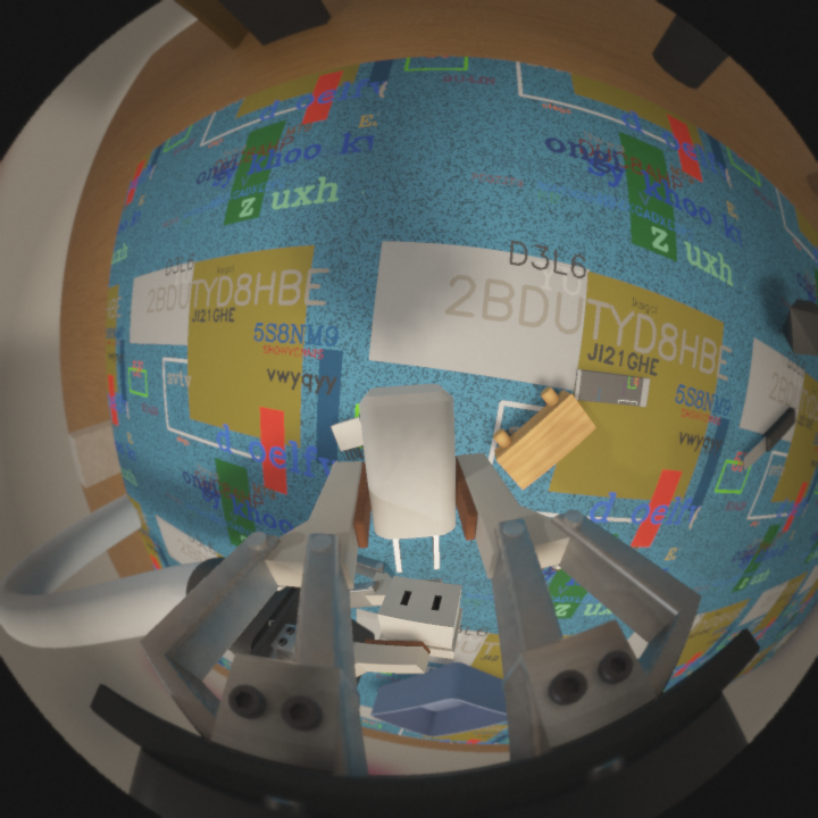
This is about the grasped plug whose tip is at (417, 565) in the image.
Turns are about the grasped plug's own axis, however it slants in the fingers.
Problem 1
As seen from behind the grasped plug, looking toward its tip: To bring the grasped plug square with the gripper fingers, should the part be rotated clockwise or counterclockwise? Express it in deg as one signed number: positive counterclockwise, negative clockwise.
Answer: 0
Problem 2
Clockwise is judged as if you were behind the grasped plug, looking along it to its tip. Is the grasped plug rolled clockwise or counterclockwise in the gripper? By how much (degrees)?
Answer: 0°
